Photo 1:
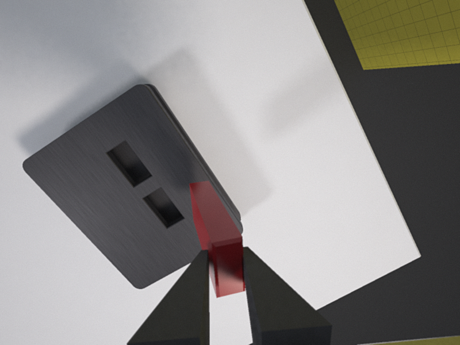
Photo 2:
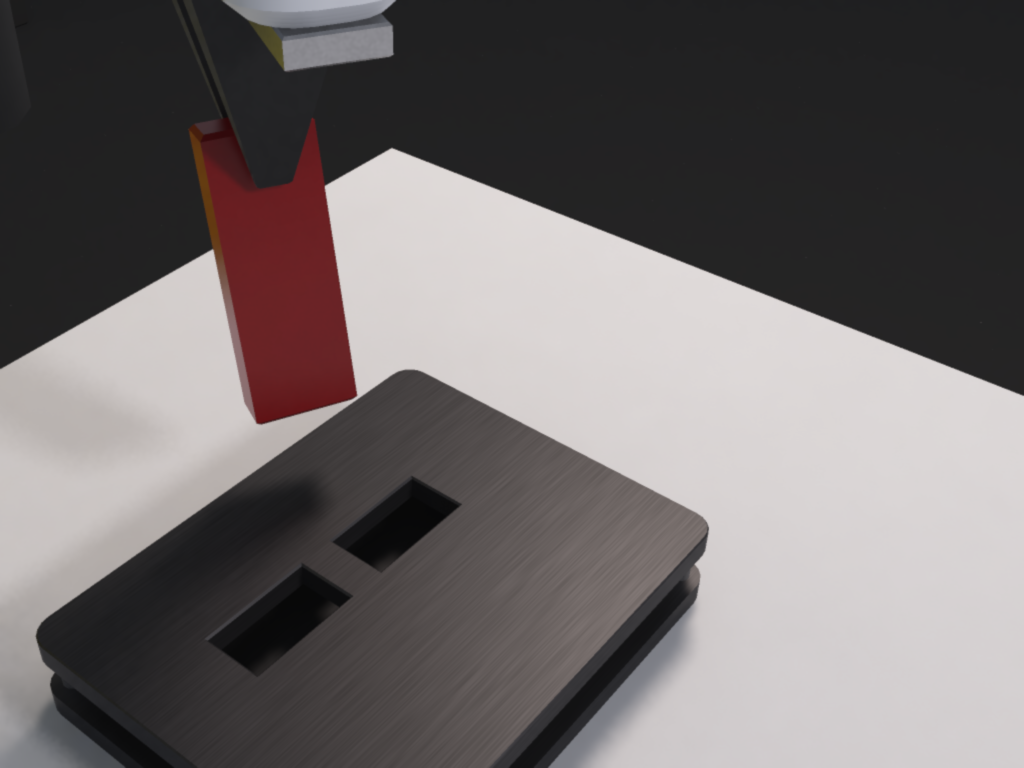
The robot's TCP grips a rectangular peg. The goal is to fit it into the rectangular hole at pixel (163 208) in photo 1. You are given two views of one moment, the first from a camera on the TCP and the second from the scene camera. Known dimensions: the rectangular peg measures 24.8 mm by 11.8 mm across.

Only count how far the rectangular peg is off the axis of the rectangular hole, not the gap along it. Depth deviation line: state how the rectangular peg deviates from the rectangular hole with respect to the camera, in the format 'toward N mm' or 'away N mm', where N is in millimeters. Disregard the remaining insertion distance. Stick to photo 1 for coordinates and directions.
toward 22 mm

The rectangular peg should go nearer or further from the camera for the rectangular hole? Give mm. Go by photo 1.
Further, 22 mm.

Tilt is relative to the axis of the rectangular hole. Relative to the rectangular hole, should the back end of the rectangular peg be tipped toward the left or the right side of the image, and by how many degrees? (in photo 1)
Toward the left side, 10 degrees

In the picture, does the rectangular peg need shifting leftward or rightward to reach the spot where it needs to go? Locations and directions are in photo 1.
It needs shifting leftward.

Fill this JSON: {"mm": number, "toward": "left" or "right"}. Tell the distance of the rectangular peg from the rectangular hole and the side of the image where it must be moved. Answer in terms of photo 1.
{"mm": 22, "toward": "left"}

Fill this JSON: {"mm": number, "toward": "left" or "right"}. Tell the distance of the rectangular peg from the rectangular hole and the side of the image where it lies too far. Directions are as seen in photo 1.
{"mm": 22, "toward": "right"}

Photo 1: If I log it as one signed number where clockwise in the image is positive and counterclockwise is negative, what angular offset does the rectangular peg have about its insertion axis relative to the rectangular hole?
28°

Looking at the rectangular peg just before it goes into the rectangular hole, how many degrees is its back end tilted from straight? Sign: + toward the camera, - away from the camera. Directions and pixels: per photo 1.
+6°

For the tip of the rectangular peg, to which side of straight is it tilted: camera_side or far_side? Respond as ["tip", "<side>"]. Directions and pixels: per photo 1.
["tip", "far_side"]
